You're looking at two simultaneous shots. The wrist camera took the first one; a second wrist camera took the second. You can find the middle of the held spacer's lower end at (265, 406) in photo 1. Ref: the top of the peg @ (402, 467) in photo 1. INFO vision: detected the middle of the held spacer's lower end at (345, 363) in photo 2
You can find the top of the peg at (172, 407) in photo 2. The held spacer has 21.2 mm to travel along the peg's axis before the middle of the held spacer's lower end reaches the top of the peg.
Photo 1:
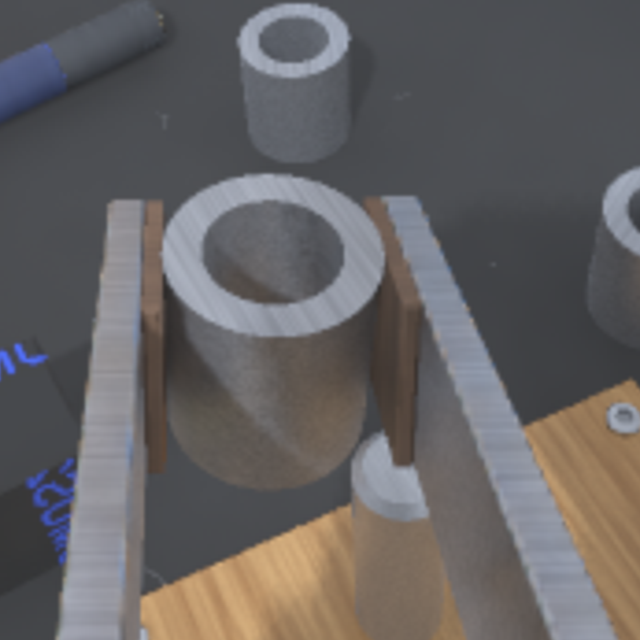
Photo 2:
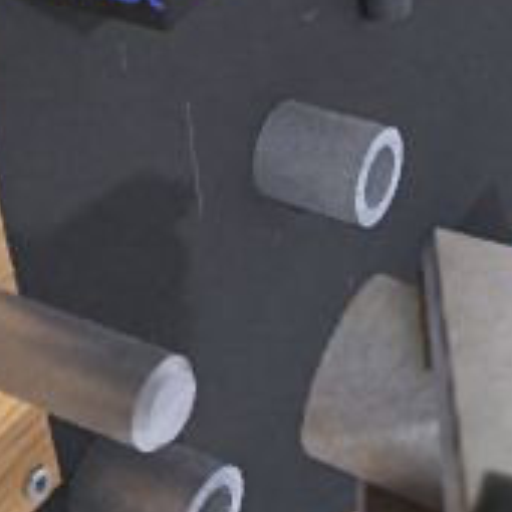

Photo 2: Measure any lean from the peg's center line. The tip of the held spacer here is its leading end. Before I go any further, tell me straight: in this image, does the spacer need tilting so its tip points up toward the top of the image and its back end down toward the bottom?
No
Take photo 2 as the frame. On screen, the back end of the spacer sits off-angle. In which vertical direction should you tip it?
Up
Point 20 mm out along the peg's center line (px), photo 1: (404, 366)
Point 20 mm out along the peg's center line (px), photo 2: (330, 469)
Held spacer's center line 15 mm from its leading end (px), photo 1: (270, 303)
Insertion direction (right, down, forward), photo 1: [0.11, 0.69, 0.71]
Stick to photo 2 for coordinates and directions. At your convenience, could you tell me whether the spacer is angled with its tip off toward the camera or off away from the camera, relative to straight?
Toward
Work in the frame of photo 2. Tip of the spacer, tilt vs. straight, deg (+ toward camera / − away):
6.9°
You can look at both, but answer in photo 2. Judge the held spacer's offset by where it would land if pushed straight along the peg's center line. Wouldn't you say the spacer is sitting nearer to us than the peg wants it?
Yes
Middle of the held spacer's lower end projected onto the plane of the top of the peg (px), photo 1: (277, 510)
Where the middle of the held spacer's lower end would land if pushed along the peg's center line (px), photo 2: (165, 299)
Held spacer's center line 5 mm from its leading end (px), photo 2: (391, 382)
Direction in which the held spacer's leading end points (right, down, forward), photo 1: [0.01, 0.75, 0.66]
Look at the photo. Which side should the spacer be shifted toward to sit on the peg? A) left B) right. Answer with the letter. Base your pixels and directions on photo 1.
B
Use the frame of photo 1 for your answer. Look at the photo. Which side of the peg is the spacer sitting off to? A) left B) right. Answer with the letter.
A
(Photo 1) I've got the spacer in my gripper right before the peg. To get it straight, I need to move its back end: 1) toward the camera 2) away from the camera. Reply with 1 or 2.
1
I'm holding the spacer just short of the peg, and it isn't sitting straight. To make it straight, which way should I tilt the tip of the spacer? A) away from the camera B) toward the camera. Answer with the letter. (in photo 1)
A
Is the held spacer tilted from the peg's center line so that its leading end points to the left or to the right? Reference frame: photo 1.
Left
